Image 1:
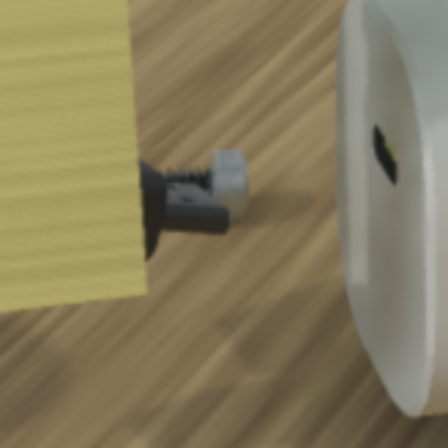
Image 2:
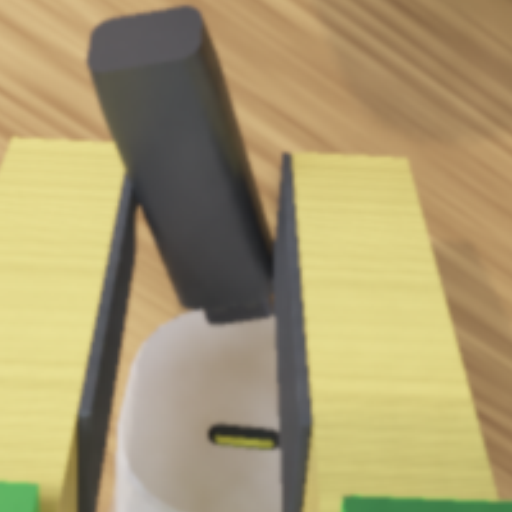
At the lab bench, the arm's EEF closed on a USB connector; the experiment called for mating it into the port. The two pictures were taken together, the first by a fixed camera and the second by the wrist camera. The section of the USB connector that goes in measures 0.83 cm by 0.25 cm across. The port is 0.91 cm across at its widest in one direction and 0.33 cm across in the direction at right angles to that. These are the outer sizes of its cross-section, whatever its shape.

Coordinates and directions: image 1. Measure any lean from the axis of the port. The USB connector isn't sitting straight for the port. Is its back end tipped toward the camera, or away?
Toward
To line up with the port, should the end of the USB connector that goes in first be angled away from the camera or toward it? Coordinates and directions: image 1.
toward
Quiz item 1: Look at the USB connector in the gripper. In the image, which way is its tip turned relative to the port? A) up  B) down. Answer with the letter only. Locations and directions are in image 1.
B
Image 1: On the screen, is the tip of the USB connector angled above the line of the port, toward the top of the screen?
No
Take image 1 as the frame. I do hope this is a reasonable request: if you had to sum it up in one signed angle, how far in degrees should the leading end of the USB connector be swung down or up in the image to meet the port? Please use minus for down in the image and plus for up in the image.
+9°
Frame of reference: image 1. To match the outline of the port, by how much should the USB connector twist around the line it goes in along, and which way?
Clockwise, 4°.
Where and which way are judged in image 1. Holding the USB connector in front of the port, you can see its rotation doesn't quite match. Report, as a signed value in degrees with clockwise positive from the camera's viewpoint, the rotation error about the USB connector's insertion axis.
-4 degrees
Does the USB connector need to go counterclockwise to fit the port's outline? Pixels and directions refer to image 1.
No
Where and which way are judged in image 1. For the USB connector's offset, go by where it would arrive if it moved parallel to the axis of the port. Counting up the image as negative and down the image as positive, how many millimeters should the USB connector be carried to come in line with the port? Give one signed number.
-3.4 mm
